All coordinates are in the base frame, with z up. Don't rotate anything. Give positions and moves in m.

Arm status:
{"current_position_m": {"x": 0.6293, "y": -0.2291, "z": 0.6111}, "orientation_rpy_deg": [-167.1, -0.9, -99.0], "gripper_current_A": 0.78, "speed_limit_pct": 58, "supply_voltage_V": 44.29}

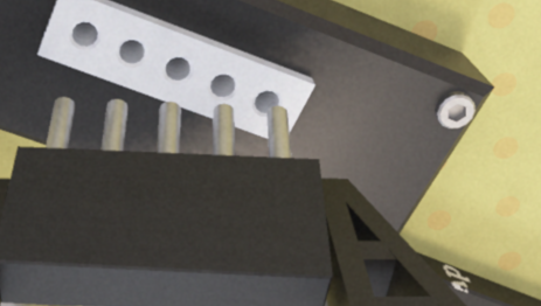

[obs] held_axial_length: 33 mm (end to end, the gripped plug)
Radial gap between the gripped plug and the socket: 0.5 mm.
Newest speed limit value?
58%
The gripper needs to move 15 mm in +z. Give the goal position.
{"x": 0.6293, "y": -0.2291, "z": 0.6261}
